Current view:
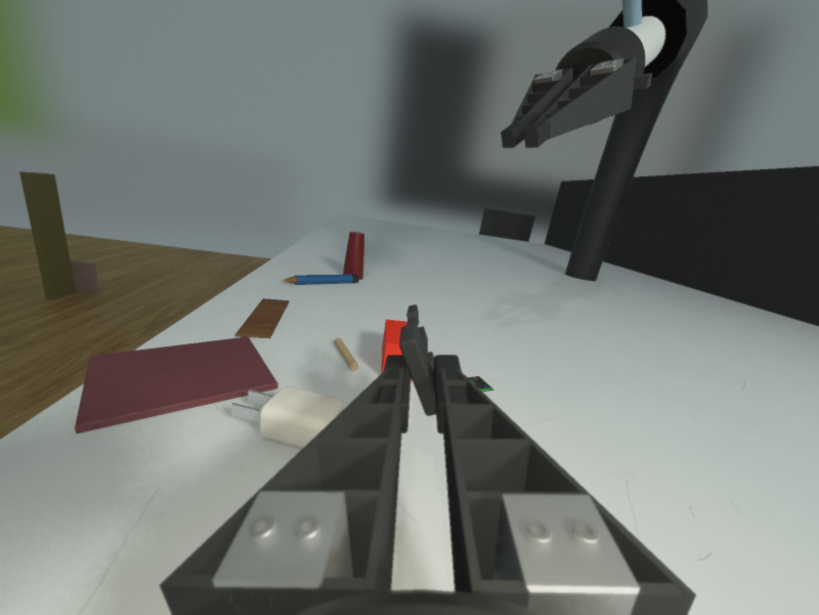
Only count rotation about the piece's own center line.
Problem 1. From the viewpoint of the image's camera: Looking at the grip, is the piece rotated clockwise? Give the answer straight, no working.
No
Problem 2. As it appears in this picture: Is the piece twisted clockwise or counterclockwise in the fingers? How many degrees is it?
16° counterclockwise
